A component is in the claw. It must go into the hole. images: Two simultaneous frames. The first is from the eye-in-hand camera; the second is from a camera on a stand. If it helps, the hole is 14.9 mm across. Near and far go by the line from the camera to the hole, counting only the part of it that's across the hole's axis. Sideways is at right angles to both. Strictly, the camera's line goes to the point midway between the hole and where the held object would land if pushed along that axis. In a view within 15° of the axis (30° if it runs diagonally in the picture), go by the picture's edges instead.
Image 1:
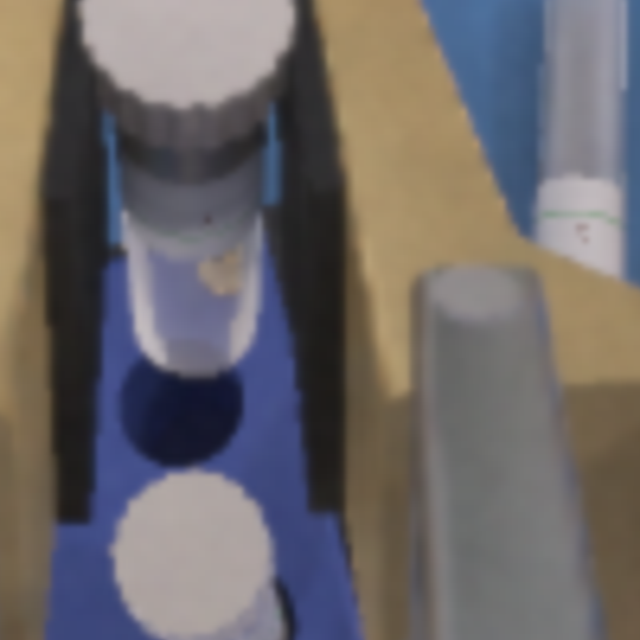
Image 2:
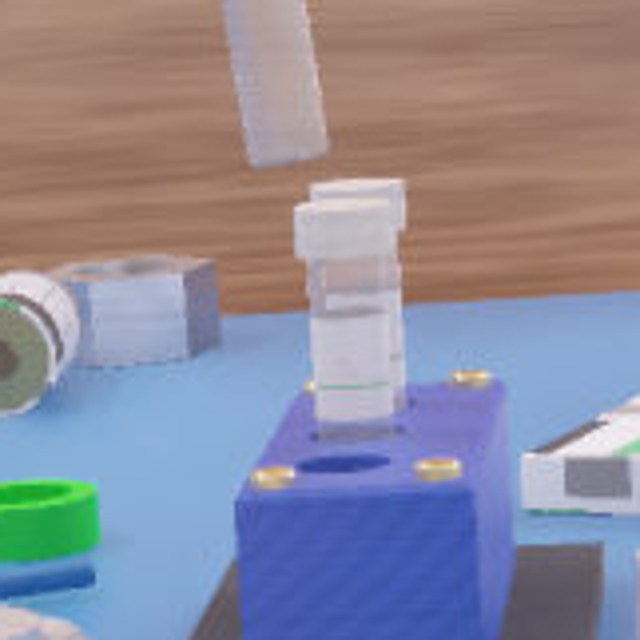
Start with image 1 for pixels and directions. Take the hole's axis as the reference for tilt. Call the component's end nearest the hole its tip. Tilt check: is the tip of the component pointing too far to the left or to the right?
left
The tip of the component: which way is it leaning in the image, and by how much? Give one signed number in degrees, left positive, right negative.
6°
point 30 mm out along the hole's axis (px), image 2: (329, 261)
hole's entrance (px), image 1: (181, 402)
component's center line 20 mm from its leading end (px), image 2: (266, 22)
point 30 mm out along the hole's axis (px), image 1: (146, 316)
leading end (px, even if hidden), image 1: (195, 316)
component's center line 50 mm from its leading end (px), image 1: (189, 90)
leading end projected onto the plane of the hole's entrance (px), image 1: (240, 445)
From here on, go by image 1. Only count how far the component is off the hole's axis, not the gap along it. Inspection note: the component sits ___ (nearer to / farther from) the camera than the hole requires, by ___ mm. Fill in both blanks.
Nearer to, 7 mm
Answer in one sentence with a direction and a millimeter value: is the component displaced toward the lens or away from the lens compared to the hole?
It is displaced 7 mm toward the lens.
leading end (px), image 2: (289, 159)
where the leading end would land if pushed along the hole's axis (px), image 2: (309, 457)
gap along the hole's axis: 4.4 cm
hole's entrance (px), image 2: (342, 464)
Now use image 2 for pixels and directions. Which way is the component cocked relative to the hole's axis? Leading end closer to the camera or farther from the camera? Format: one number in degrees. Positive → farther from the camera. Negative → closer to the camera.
-2
